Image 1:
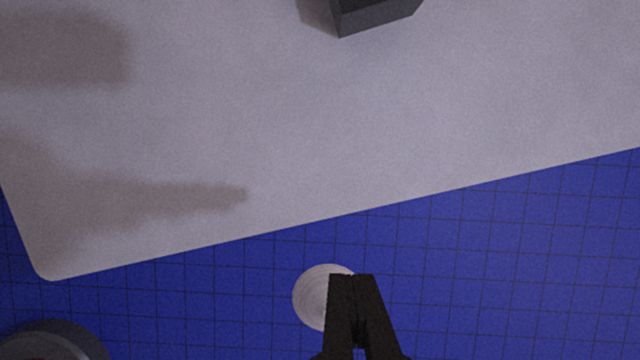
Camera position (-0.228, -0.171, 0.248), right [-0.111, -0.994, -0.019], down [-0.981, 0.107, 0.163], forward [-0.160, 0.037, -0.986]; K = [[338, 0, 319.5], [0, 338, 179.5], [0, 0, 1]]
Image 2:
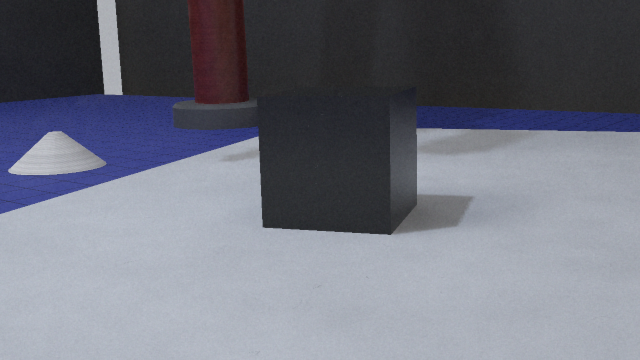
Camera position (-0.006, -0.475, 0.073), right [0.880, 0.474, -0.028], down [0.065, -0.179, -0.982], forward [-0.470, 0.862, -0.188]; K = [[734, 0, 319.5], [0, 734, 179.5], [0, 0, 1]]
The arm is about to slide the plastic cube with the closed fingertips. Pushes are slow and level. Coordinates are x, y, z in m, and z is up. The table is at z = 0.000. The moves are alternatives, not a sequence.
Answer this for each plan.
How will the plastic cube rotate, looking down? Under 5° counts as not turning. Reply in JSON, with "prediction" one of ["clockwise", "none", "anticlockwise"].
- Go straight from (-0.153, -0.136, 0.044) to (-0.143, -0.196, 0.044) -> {"prediction": "none"}
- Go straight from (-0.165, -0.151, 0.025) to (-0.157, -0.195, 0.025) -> {"prediction": "anticlockwise"}
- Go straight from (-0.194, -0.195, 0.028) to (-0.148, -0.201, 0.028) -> {"prediction": "clockwise"}
